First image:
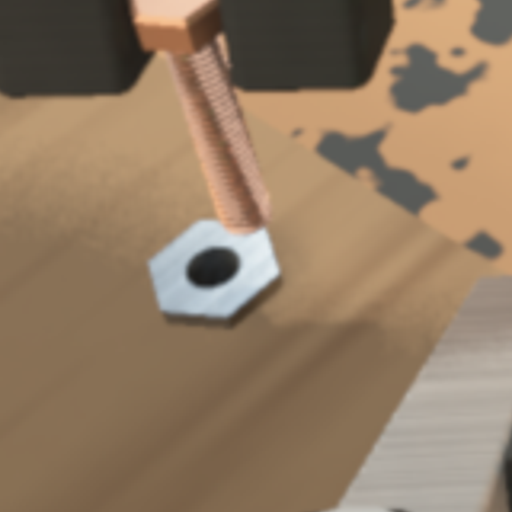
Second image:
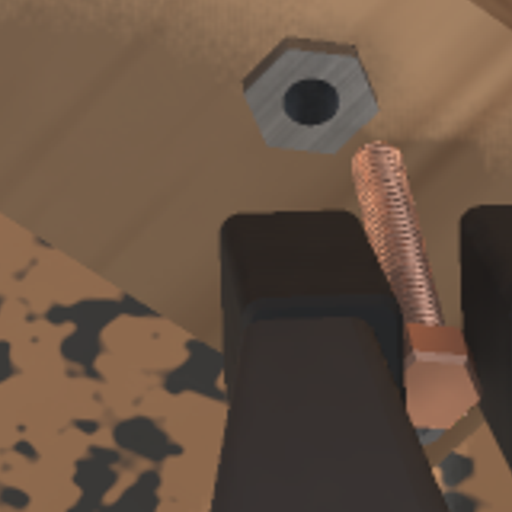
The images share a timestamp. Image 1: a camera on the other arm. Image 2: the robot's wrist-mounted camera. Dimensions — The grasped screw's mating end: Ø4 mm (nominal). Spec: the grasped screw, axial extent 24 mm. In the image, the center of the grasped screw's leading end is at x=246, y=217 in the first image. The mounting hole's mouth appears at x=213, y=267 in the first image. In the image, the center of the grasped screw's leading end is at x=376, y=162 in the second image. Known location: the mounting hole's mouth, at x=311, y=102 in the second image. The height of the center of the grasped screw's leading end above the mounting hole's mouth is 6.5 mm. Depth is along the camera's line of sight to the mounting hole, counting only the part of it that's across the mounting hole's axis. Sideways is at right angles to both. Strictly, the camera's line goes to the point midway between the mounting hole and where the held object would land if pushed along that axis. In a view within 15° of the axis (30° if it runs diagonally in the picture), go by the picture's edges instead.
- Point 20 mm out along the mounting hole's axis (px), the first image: x=142, y=89
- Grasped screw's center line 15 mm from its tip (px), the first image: x=203, y=79
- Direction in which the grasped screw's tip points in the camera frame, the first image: [0.01, 0.66, 0.75]
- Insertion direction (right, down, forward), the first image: [0.05, 0.66, 0.75]
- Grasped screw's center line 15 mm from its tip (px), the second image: x=409, y=300
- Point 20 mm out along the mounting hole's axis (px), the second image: x=336, y=278
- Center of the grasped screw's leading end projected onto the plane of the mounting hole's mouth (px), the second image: x=367, y=109
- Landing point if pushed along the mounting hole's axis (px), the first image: x=267, y=271

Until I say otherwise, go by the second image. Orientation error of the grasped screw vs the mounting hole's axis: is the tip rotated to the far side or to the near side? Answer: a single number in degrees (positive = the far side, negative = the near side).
-0.4

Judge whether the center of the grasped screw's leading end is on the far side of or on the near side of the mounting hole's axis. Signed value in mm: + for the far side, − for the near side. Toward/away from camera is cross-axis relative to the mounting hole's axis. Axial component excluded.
1.4

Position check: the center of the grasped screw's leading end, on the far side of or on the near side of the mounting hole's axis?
Far side

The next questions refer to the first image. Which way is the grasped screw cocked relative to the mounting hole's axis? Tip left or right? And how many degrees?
Left, 1.9°
